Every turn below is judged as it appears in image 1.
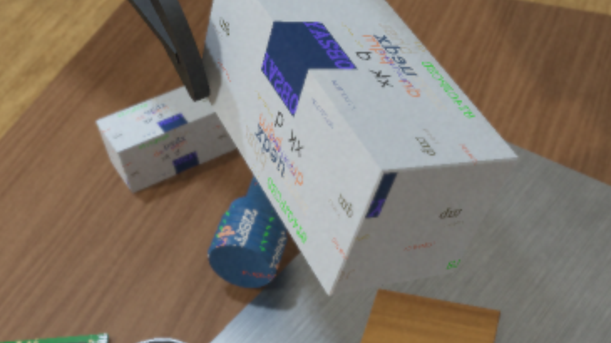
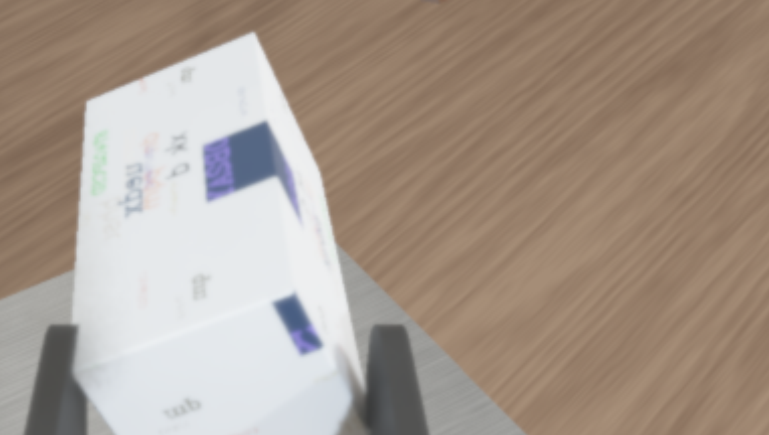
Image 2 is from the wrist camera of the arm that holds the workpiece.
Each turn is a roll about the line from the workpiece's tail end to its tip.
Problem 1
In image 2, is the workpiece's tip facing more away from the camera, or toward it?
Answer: away
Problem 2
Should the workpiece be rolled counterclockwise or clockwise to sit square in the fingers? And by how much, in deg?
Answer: 23 degrees counterclockwise
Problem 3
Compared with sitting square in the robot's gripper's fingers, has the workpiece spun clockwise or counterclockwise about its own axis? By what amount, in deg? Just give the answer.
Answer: 23 degrees clockwise
